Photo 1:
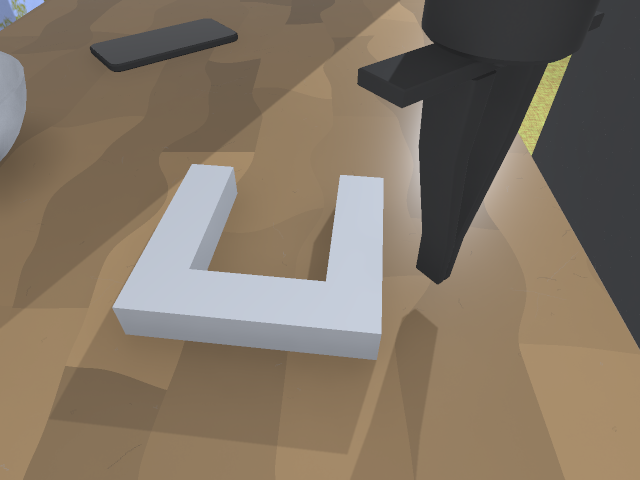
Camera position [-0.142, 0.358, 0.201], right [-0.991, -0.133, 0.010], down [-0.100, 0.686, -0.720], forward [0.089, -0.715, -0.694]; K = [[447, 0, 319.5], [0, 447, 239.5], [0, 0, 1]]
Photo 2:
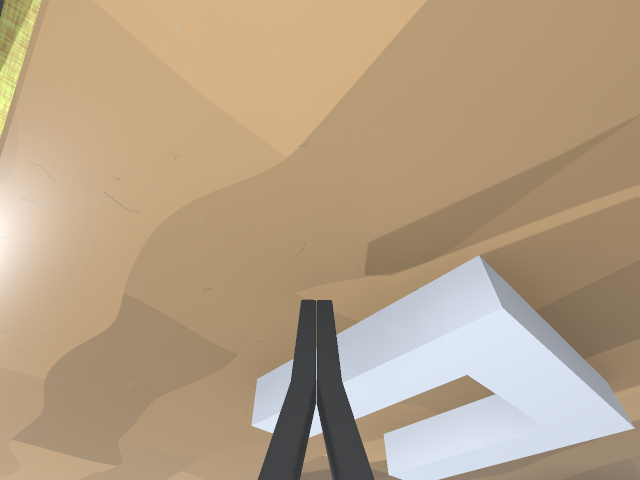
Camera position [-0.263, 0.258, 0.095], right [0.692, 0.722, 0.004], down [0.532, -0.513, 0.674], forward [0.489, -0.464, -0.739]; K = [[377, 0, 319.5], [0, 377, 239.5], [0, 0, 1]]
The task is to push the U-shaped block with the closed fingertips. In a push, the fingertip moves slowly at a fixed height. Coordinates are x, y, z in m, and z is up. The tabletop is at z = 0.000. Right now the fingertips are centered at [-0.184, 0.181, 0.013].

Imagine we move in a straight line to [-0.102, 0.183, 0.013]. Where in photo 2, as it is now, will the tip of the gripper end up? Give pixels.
[443, 390]

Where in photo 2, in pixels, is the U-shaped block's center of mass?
[458, 395]

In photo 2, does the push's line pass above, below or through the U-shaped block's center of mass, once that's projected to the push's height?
Through it

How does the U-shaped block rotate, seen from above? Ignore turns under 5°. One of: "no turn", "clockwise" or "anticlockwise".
no turn

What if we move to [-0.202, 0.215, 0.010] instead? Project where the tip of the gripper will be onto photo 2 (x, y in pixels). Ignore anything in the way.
[357, 231]

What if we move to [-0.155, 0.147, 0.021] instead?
[307, 393]

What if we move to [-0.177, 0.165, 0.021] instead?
[300, 358]

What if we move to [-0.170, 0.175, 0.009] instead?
[331, 329]

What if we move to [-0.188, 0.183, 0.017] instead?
[314, 317]
